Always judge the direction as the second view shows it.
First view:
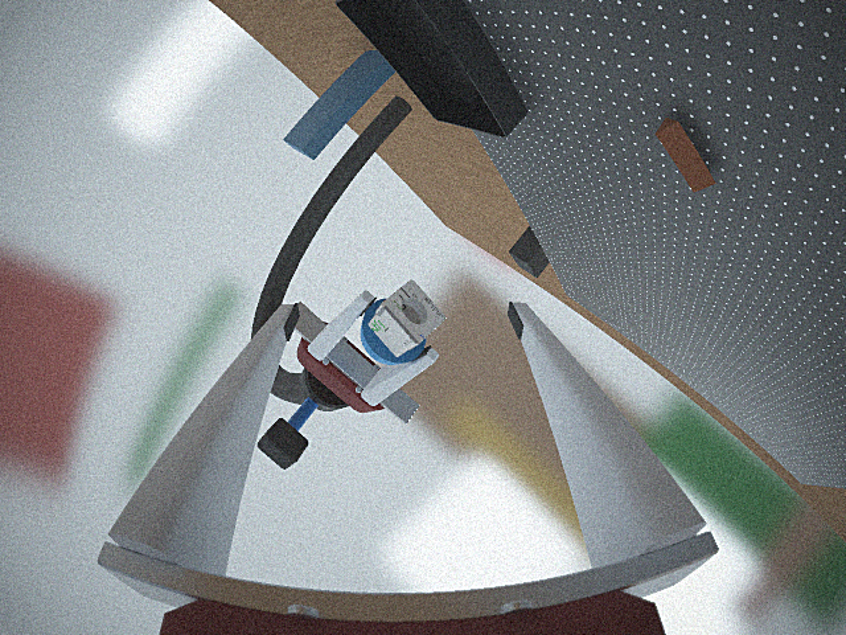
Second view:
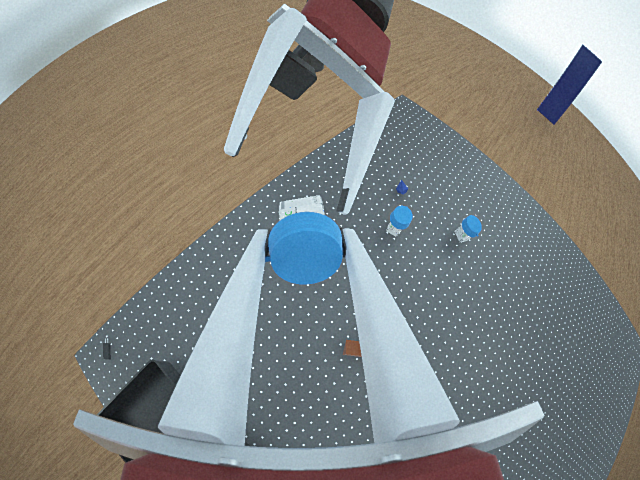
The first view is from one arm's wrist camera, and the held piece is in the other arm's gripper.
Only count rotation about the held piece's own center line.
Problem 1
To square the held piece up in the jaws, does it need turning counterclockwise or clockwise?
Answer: Clockwise
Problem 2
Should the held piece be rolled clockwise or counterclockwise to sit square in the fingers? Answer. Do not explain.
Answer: Clockwise
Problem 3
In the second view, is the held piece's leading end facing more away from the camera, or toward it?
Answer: Away
